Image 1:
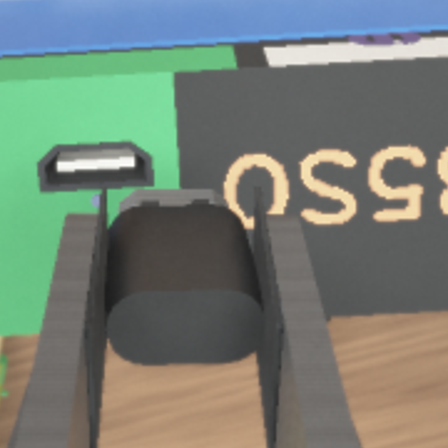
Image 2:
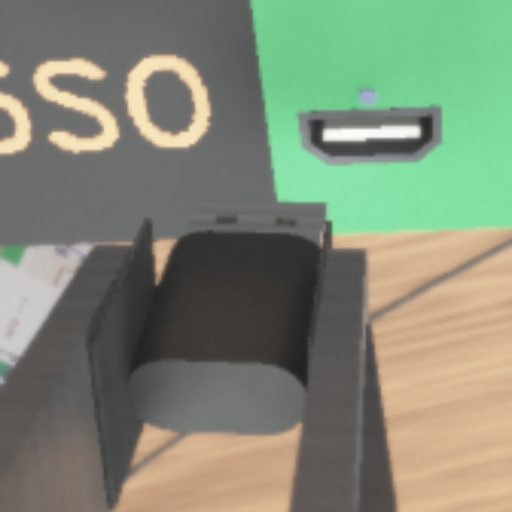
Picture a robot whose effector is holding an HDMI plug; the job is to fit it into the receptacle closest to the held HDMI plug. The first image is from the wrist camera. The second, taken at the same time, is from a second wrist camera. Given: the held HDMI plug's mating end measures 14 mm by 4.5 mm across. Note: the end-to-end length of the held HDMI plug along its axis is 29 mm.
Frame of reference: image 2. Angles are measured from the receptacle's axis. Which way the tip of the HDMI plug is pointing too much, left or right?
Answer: It points too much to the right.

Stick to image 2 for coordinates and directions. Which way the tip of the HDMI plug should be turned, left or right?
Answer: It should be turned to the left.

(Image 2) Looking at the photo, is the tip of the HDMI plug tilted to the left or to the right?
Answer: To the right.

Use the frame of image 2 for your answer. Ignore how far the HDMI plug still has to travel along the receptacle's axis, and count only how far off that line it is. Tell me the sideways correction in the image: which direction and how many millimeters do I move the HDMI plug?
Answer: Right, 11.0 mm

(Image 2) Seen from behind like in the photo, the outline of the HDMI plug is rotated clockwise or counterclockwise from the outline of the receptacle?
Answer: clockwise

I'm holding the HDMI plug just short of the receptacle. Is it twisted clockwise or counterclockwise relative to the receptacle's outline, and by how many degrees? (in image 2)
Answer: Clockwise, 4 degrees.

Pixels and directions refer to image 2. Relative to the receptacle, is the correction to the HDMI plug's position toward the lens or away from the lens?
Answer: Toward the lens

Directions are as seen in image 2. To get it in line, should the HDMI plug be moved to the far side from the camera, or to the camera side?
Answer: To the camera side, 2.7 mm.
